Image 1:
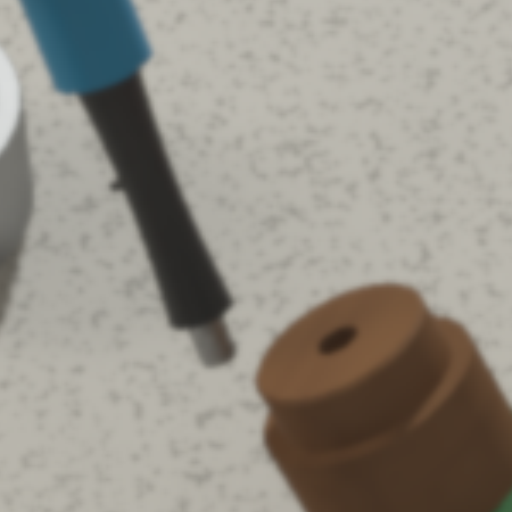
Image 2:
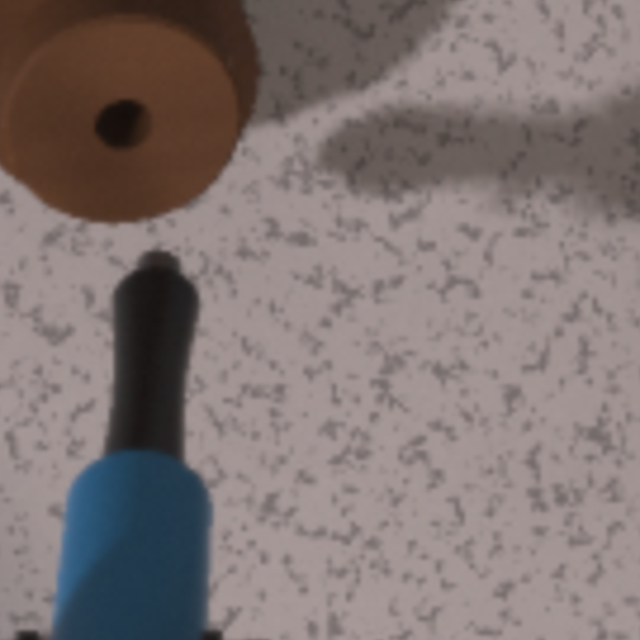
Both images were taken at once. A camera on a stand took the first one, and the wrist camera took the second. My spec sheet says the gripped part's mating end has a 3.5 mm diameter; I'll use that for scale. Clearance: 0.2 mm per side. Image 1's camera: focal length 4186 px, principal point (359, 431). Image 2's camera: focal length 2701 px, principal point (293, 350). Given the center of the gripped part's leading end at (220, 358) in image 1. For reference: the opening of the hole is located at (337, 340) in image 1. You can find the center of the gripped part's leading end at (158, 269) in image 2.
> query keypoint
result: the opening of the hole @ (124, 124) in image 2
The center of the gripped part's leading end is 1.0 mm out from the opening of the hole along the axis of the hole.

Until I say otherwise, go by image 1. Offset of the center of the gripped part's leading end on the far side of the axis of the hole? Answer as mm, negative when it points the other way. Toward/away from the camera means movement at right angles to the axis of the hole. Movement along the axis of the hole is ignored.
+7
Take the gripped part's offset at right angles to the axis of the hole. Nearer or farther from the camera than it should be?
farther
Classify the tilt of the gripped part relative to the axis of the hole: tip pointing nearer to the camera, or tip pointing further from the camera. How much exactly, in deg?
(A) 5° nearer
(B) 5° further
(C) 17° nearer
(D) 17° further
A
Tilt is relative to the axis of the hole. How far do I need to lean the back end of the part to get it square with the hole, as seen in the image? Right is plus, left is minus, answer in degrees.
-9°
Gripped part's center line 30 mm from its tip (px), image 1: (98, 57)
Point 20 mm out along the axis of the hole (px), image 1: (231, 160)
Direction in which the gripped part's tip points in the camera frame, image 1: [0.33, 0.86, 0.39]
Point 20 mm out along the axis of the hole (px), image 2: (161, 286)
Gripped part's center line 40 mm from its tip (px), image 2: (130, 623)
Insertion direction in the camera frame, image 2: [-0.17, -0.58, 0.80]
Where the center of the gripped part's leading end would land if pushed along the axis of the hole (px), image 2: (157, 262)
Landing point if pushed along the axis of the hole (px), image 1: (225, 367)
